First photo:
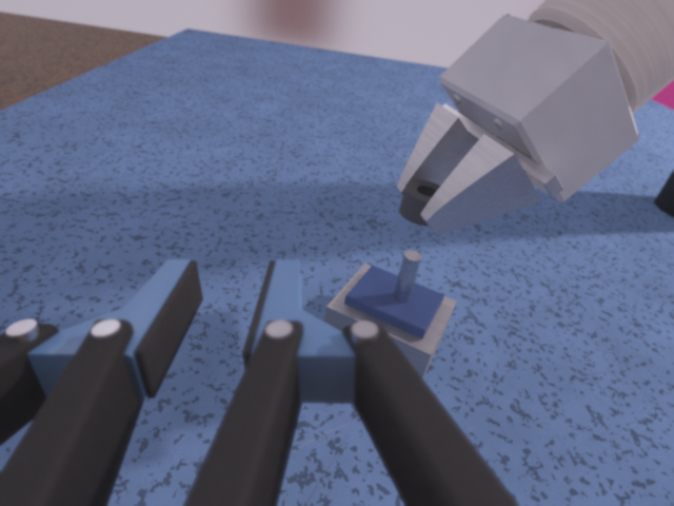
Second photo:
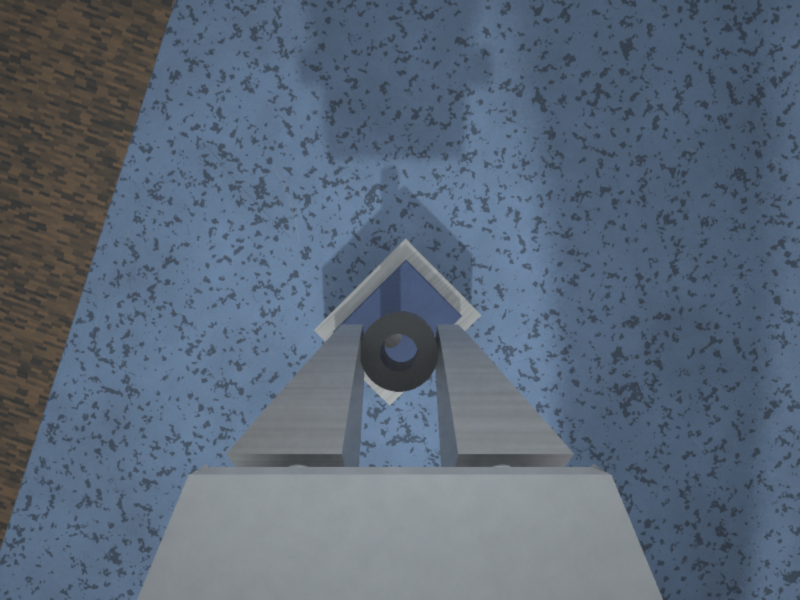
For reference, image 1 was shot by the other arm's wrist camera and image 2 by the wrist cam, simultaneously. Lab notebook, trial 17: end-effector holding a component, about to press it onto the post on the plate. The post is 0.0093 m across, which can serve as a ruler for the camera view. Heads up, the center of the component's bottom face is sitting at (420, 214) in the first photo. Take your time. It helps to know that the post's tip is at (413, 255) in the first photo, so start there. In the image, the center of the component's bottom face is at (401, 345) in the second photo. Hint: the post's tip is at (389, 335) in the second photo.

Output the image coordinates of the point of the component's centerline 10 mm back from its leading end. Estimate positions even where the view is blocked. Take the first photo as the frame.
(425, 196)
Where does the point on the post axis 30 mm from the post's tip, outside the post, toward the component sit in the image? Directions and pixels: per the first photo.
(427, 205)
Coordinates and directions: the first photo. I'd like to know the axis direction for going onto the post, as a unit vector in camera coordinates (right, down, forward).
[-0.13, 0.82, 0.56]
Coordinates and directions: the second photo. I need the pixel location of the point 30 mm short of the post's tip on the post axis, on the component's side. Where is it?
(386, 348)
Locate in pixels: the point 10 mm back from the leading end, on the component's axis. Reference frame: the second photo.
(399, 350)
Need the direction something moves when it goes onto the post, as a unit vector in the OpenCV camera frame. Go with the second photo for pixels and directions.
[0.00, -0.03, 1.00]
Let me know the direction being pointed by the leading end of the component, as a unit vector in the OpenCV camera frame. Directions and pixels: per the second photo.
[0.05, -0.03, 1.00]
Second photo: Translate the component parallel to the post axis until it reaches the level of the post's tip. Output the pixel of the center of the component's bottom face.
(400, 336)
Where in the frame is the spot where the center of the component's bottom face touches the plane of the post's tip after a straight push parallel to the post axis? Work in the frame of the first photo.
(409, 250)
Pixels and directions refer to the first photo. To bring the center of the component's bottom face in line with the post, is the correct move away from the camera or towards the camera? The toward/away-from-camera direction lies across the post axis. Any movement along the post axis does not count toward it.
Towards
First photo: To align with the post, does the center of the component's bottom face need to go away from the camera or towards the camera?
Towards
